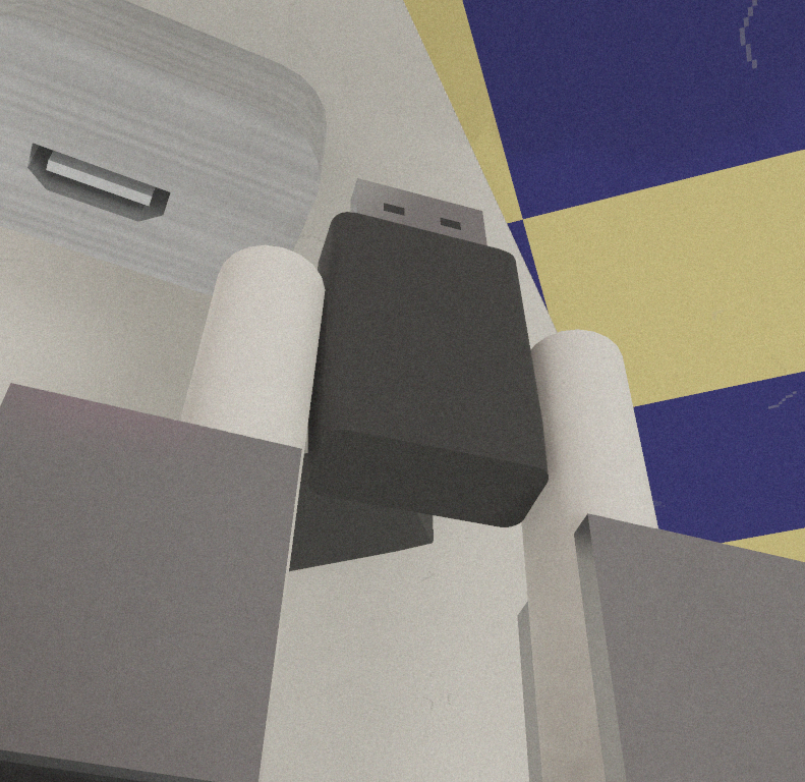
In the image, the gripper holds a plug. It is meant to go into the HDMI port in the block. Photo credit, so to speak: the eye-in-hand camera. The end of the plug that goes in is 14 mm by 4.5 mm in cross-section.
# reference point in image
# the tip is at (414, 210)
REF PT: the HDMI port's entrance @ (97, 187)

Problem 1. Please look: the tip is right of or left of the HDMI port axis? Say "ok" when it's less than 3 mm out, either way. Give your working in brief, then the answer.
Tip at (414, 210), HDMI port at (97, 187)
Gap along the axis ≈ 2.9 mm
Pushed straight in, it lands at (414, 195)
Its miss has a component of 311.5 px right
Scale that way ≈ 9.34 px/mm
Offset = 311.5 / 9.34 = 33.4 mm
=> right
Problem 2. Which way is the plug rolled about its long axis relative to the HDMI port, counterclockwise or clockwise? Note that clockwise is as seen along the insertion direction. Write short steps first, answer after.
Across its tip, its midline runs from (351, 194) to (475, 225)
Matched to the HDMI port, that would run from (354, 188) to (472, 231)
So it's rolled about 6° counterclockwise
=> counterclockwise
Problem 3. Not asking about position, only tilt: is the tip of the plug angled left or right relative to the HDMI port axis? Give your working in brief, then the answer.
Tip at (414, 210)
30 mm back along its center line: (425, 409)
If it were straight, that would be at (413, 404)
The difference has a component of 13.0 px right
At about 11.33 px/mm, that's 13.0 / 11.33 = 1.1 mm
Its tail end leans asin(1.1 / 30) = 2° that way, so its tip points left
=> left
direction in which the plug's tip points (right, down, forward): [-0.04, -0.70, 0.71]
